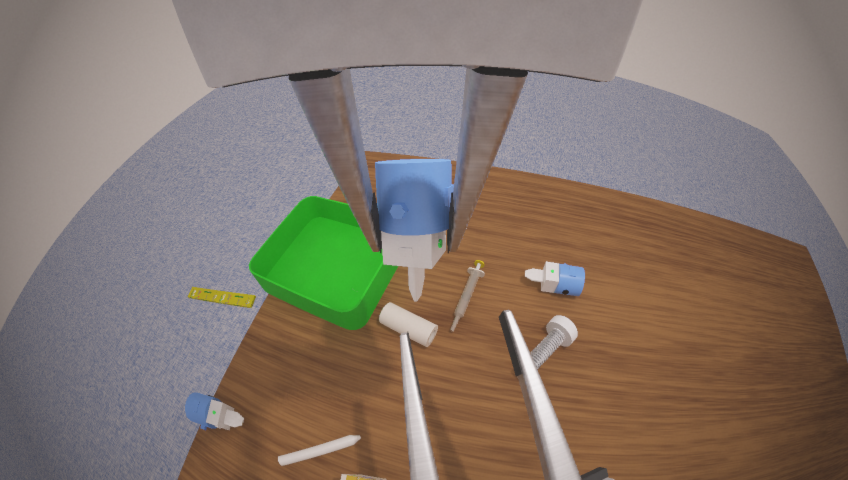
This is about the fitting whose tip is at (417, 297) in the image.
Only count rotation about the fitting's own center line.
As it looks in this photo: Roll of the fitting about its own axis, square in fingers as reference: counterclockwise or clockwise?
Clockwise
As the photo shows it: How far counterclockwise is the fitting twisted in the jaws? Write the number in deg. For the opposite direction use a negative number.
-17
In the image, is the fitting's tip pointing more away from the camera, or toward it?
Away
